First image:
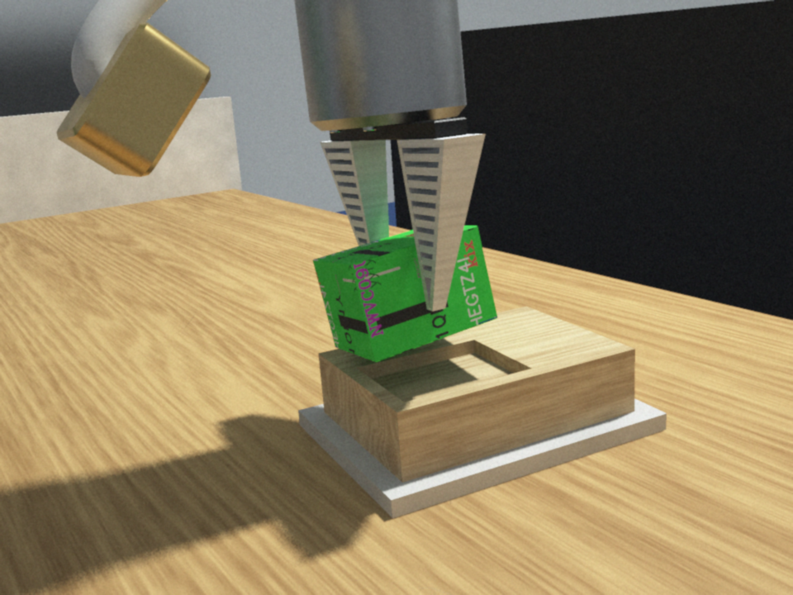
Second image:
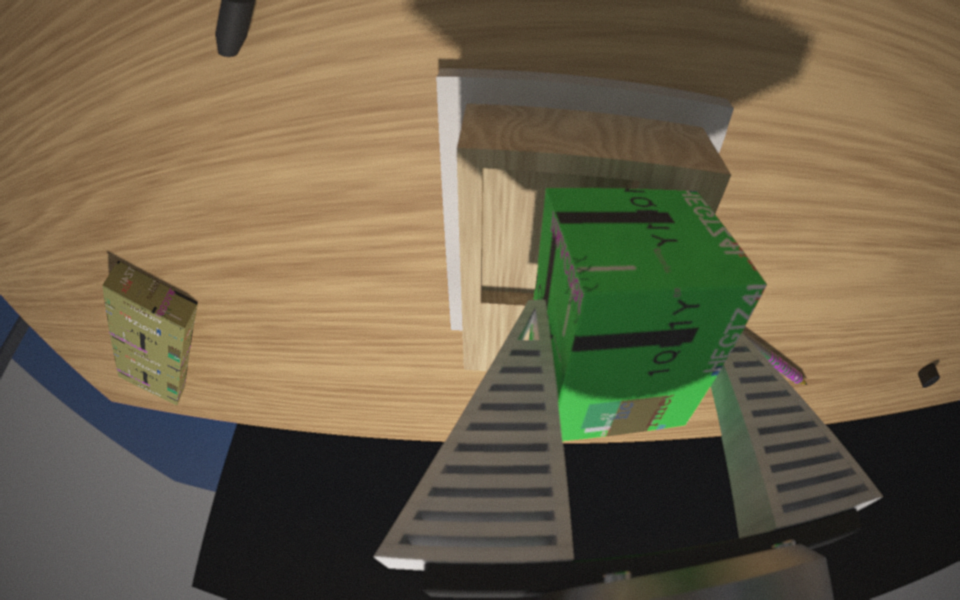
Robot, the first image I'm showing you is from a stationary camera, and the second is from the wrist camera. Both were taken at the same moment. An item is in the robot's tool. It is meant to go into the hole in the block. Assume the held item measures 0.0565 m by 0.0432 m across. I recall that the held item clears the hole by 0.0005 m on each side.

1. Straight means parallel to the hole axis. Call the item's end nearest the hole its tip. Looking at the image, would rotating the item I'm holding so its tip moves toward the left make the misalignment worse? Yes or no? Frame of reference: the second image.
Yes
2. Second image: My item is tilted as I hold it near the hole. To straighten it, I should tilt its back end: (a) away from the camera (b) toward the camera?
a
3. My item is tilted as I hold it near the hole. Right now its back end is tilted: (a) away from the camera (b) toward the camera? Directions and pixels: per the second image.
b
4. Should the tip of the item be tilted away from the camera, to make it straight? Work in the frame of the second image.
No
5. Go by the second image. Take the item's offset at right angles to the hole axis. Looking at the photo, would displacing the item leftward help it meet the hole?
Yes
